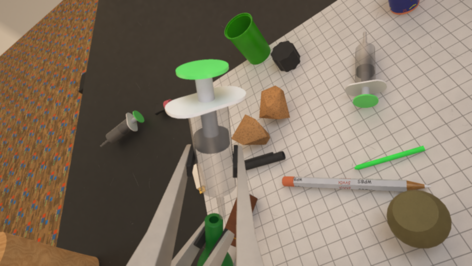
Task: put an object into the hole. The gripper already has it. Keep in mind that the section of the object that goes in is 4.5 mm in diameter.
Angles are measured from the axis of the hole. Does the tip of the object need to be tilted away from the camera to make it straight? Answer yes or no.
yes
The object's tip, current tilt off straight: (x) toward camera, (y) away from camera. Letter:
x
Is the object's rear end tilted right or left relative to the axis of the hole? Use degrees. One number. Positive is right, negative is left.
-6
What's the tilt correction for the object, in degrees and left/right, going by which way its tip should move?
6° left
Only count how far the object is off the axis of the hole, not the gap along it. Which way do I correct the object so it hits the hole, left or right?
left
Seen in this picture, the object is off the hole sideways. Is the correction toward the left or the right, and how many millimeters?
Toward the left, 5.1 mm
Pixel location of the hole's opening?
(213, 219)
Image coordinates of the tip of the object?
(222, 217)
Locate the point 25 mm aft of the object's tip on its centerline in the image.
(218, 182)
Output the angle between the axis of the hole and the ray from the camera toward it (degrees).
42
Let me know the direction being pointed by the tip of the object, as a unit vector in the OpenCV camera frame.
[0.08, 0.87, 0.48]
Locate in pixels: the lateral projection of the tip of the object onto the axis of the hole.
(213, 216)
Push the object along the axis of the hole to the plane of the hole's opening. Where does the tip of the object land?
(222, 220)
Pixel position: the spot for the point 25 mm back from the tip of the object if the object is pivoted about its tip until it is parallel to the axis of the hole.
(222, 184)
